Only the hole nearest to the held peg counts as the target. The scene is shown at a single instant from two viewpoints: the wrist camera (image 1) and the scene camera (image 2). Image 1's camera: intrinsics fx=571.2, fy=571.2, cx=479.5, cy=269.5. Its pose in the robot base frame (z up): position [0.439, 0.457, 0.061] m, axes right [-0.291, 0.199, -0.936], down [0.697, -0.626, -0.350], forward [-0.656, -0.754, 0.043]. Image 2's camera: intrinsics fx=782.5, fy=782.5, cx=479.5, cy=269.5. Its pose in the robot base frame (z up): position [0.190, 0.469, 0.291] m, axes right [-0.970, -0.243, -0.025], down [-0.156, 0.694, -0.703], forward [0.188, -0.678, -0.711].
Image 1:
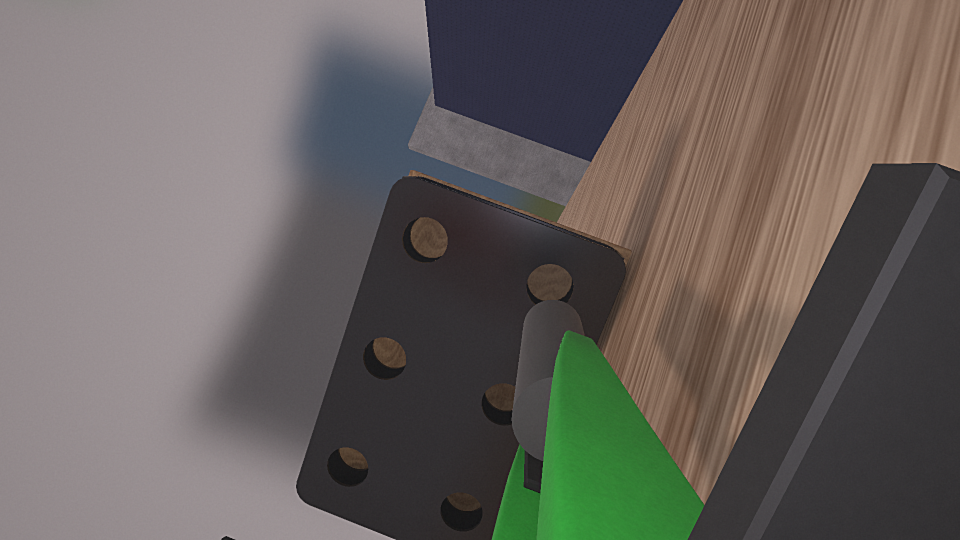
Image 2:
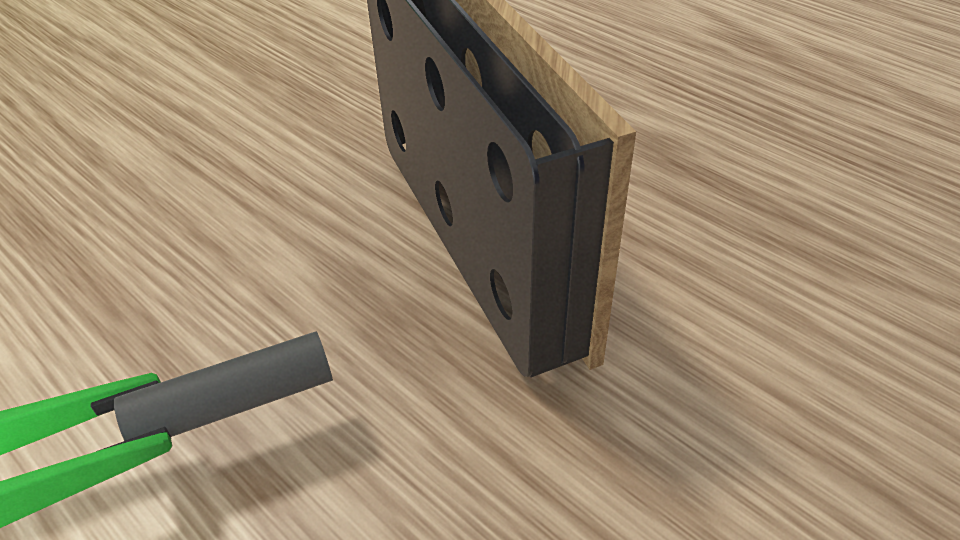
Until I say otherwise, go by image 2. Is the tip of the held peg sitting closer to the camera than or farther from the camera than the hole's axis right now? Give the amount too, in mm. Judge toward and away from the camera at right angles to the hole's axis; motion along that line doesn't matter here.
1 mm closer
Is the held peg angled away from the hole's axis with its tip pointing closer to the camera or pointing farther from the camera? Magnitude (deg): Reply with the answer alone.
0°
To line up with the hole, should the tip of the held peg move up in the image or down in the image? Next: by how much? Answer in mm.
1 mm up
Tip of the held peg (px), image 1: x=552, y=328
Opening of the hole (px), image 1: x=549, y=287
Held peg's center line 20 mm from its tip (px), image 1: x=553, y=344
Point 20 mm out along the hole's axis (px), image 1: x=550, y=295
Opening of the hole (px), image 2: x=500, y=294
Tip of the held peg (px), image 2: x=324, y=355
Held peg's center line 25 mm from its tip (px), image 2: x=264, y=376
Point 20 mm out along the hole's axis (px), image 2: x=459, y=308
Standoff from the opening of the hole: 81 mm
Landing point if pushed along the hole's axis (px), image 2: x=501, y=295
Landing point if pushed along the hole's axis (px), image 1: x=550, y=285
